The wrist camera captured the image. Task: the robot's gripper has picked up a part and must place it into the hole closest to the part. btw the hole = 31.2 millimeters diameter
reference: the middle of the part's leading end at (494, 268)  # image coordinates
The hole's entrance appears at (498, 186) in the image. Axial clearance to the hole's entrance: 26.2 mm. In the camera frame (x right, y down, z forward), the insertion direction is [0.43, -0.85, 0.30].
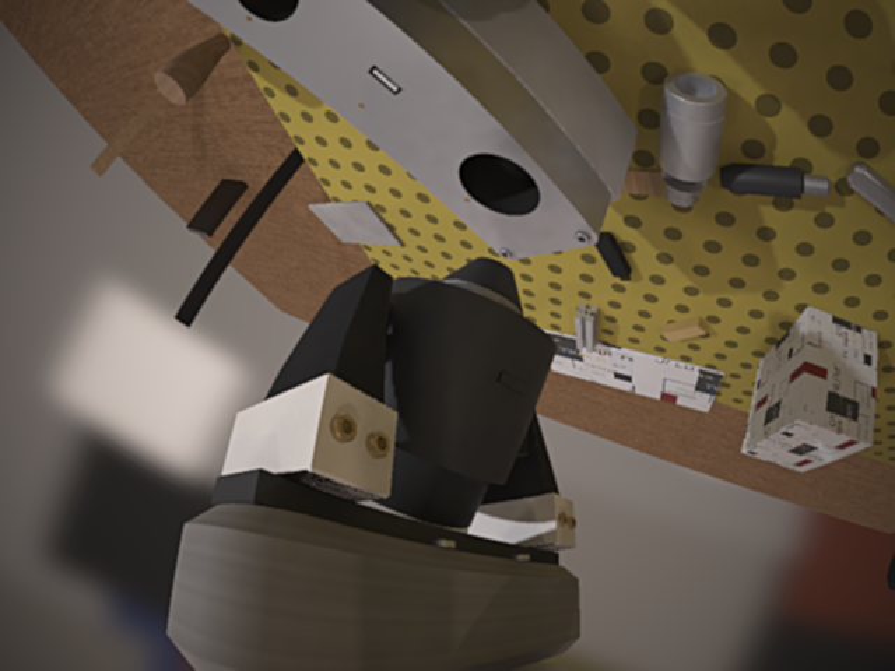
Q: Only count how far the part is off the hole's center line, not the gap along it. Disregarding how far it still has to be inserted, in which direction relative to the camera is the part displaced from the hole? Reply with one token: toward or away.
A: away

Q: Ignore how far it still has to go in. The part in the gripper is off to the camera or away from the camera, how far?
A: Away from the camera, 7.6 mm.

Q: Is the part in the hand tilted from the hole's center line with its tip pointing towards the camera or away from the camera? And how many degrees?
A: towards, 6 deg

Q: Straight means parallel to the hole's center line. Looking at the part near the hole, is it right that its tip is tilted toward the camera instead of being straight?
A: Yes

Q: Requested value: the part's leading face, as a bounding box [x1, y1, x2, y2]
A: [474, 256, 514, 278]

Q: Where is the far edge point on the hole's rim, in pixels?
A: (488, 209)

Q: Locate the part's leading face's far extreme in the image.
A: (490, 274)

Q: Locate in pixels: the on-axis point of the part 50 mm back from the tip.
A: (436, 406)

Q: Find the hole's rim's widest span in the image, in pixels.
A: 88 px

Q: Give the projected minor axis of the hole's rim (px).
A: 54 px

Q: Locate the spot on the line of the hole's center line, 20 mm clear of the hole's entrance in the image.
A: (476, 228)

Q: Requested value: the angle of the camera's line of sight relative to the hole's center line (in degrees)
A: 52 deg

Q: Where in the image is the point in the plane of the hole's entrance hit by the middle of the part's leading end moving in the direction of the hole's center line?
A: (521, 212)

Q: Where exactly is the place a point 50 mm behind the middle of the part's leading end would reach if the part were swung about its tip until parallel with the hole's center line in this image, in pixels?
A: (429, 401)
